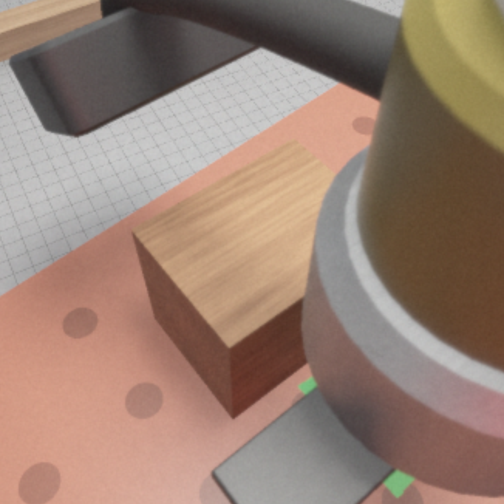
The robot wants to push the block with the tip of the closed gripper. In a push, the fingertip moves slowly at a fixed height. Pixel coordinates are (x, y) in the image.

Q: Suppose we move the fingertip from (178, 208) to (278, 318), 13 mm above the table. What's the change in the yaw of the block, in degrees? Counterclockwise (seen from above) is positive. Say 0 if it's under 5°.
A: 0
